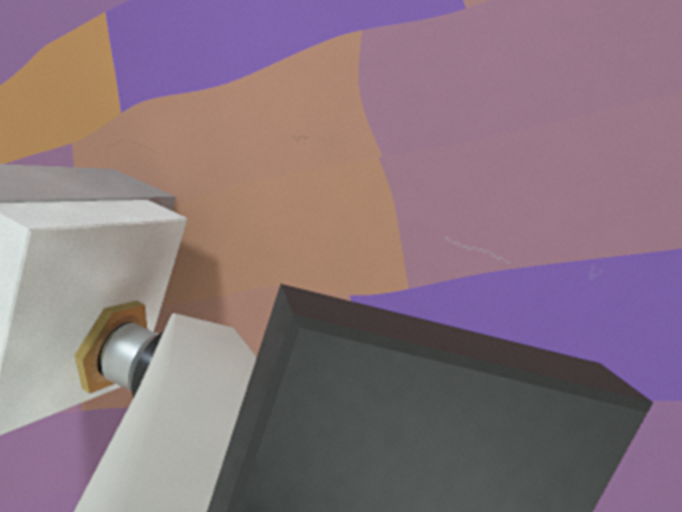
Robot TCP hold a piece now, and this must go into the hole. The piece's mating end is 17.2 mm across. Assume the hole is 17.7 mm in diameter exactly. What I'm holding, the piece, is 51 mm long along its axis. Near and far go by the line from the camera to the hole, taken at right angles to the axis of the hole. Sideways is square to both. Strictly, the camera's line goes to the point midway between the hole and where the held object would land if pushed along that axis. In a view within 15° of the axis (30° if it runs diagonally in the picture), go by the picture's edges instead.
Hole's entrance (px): (117, 348)
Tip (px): (115, 348)
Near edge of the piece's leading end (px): (105, 342)
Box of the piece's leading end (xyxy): [101, 328, 129, 368]
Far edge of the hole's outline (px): (130, 356)
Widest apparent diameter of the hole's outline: 61 px
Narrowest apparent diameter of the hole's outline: 30 px
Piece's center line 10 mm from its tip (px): (143, 362)
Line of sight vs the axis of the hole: 60 deg
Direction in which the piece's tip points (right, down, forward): [-0.82, -0.31, 0.47]
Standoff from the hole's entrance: 3.8 mm
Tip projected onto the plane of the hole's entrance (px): (105, 342)
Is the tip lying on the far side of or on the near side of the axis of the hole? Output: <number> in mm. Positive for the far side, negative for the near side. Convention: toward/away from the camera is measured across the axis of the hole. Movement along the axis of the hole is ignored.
-7.6
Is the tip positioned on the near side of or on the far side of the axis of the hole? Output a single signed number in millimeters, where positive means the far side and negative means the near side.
-7.6
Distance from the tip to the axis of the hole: 7.6 mm
